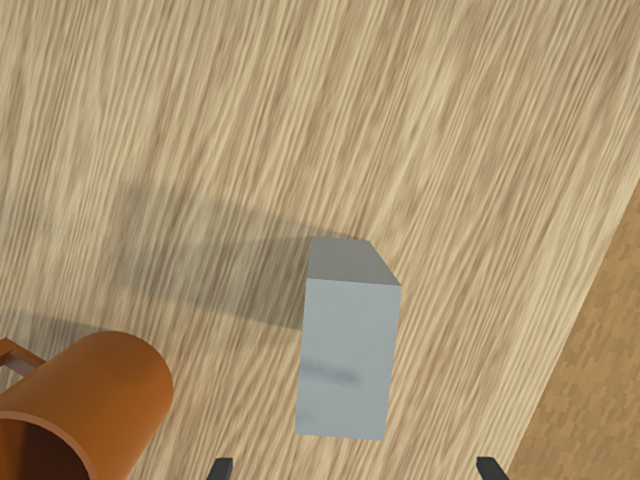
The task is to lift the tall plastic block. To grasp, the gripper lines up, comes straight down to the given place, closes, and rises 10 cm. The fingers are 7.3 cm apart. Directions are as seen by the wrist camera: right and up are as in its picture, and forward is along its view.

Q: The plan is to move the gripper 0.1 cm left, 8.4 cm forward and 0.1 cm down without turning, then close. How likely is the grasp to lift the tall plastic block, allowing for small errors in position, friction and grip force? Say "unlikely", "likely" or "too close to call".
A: too close to call
